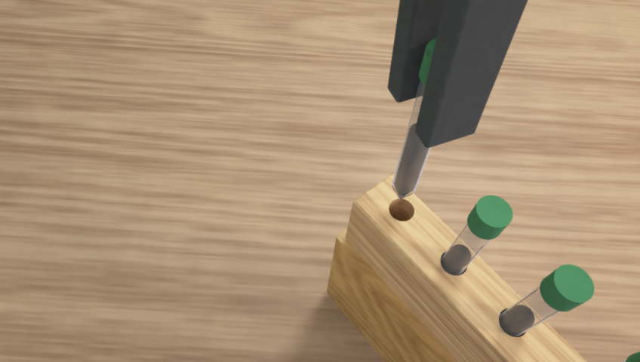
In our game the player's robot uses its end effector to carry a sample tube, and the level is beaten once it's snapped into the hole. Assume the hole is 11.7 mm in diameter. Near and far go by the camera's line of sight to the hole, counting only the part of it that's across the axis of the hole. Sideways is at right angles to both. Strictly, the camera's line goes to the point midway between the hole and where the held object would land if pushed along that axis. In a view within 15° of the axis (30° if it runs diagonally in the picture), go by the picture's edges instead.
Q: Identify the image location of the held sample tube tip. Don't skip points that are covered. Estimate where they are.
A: (400, 196)
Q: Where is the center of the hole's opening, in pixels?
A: (401, 209)
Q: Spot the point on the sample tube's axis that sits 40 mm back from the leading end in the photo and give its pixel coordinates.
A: (417, 144)
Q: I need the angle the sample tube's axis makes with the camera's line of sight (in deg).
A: 31 degrees
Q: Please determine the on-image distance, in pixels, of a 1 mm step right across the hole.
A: 2.2
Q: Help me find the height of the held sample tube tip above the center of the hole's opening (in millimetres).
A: 6.1 mm
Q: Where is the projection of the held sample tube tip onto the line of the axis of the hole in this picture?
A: (404, 203)
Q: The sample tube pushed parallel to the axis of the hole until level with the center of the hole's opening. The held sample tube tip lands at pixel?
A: (398, 202)
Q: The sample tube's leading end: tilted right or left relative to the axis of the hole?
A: right
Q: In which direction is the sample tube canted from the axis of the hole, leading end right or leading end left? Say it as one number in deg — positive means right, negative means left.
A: +2
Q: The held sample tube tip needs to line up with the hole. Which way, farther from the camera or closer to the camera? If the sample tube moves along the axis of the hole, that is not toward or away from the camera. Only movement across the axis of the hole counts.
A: closer
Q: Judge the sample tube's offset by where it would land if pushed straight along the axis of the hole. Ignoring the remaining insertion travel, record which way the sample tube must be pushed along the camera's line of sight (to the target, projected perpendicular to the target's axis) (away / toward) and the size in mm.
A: Toward, 2.8 mm
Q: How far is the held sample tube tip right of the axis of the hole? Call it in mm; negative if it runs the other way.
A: -2.6
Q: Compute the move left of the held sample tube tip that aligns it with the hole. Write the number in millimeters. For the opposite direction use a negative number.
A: -2.6
